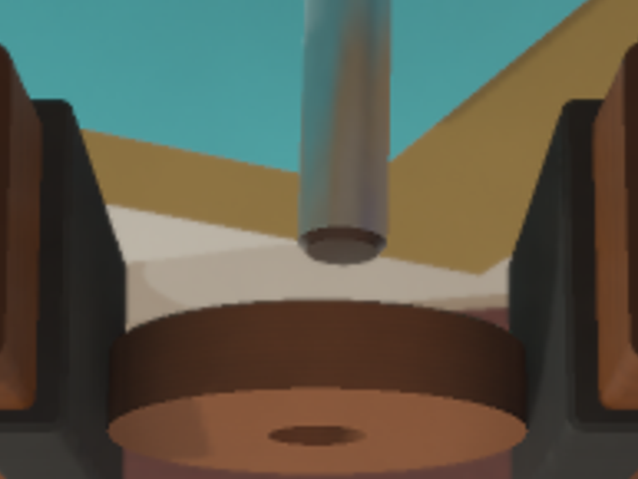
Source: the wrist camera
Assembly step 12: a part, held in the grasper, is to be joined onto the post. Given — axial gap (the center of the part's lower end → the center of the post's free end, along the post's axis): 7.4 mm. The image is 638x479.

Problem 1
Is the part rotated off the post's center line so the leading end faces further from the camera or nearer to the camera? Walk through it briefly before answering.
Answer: If it were straight, the part would be seen about 72° from end-on
It's seen about 76° from end-on
Its back end leans 76 - 72 = 4° further from the camera, so its leading end points nearer to the camera
Final answer: Nearer

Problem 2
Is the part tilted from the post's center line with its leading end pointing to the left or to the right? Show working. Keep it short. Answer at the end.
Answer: Leading end at (317, 354)
10 mm back along its center line: (317, 473)
If it were straight, that would be at (313, 471)
The difference has a component of 3.4 px to the right
At about 12.29 px/mm, that's 3.4 / 12.29 = 0.3 mm
Its back end leans asin(0.3 / 10) = 2° that way, so its leading end points to the left
Final answer: Left

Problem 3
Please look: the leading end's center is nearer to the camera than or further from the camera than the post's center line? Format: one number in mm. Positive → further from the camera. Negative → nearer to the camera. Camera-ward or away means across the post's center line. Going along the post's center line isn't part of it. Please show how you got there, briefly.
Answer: Leading end at (317, 354), post at (341, 252)
Gap along the axis ≈ 7.4 mm
Pushed straight on, it lands at (319, 269)
Its miss has a component of 17.5 px further from the camera
Scale that way ≈ 4.37 px/mm
Offset = 17.5 / 4.37 = 4.0 mm
Final answer: 4.0

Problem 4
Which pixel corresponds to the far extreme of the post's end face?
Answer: (341, 265)

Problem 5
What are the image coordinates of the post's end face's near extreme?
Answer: (342, 239)

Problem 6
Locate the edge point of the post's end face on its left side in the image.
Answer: (305, 251)

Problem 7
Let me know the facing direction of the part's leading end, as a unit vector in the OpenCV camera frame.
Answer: [0.00, -0.99, 0.16]

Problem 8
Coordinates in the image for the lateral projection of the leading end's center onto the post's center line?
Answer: (339, 339)
